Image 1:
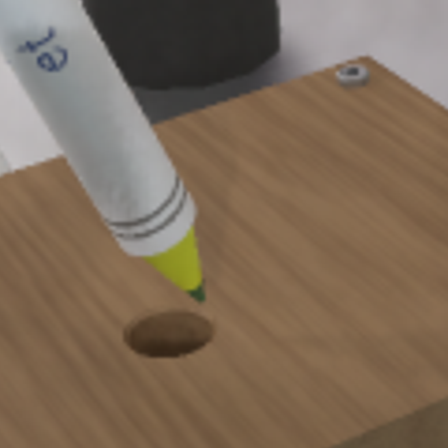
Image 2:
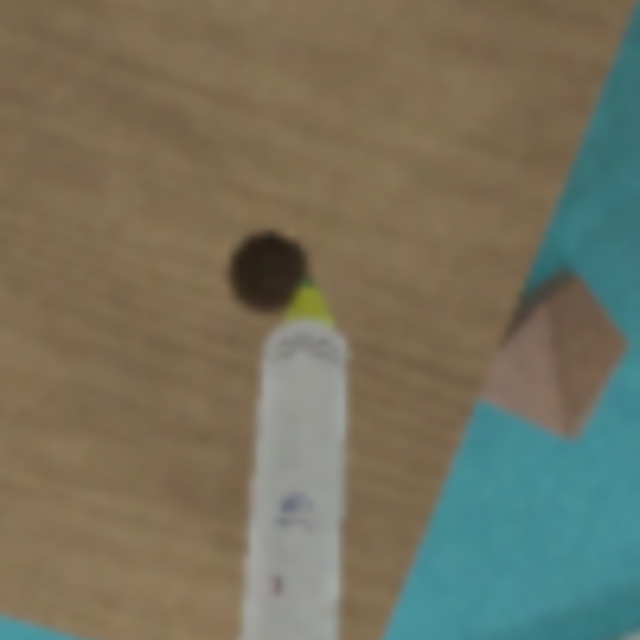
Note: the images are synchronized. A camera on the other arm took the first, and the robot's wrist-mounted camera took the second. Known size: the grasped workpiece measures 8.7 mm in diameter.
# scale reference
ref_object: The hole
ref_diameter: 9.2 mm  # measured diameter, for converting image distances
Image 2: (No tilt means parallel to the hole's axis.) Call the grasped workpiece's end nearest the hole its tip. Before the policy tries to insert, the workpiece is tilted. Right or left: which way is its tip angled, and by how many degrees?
Right, 3 degrees

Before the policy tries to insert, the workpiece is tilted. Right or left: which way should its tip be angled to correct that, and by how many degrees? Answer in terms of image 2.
Left, 3 degrees

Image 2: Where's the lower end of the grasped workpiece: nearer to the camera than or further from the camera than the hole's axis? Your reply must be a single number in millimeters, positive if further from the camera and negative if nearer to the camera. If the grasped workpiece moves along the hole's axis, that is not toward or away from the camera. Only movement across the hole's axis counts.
-0.9

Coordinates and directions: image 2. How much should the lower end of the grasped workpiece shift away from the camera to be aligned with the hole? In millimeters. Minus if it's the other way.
0.9

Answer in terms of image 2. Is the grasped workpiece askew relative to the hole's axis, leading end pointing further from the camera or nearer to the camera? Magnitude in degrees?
22° nearer

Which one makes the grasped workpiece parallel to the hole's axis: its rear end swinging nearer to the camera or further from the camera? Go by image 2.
nearer

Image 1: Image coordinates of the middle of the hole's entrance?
[170, 330]

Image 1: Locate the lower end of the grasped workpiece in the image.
[201, 299]

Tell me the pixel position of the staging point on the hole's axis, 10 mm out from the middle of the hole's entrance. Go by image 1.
[161, 250]

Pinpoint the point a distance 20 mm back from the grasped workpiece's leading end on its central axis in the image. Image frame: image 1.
[126, 172]

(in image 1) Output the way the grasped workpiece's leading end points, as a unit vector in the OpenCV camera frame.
[0.34, 0.72, 0.60]

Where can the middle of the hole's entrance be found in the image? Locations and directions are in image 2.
[269, 273]

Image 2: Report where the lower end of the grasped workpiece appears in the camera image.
[310, 278]

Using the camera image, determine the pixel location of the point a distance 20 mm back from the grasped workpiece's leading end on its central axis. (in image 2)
[302, 401]

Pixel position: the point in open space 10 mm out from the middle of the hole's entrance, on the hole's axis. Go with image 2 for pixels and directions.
[268, 300]

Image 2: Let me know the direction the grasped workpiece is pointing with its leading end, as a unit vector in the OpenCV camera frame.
[0.10, -0.77, 0.63]

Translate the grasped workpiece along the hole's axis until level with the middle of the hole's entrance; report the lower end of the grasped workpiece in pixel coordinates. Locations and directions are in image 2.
[309, 265]

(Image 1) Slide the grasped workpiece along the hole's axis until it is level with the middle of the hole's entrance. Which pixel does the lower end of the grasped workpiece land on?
[206, 340]

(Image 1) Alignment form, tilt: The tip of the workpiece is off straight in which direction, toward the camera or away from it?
The tip is off straight by 13° away from the camera.
